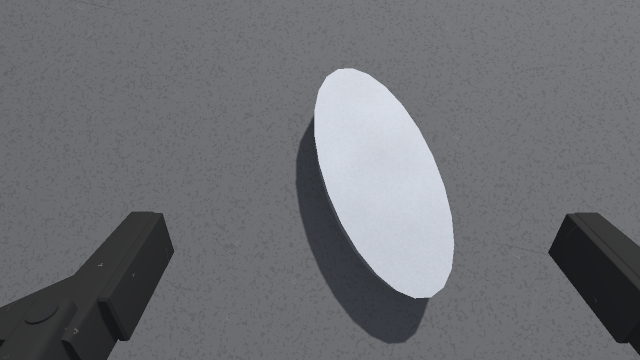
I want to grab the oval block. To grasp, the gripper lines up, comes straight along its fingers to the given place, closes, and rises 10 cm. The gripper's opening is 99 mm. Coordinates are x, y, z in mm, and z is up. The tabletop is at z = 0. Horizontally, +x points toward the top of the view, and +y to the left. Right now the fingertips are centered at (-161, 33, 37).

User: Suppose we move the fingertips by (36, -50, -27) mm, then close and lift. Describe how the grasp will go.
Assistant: A finger hits the oval block on the way in.

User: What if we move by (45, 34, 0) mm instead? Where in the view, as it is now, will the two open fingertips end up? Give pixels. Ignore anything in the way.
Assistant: (67, 74) and (413, 74)

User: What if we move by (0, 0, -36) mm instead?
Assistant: (212, 239) and (489, 240)

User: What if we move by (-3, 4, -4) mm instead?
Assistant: (158, 245) and (530, 246)

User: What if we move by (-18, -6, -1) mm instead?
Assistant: (189, 306) and (591, 308)
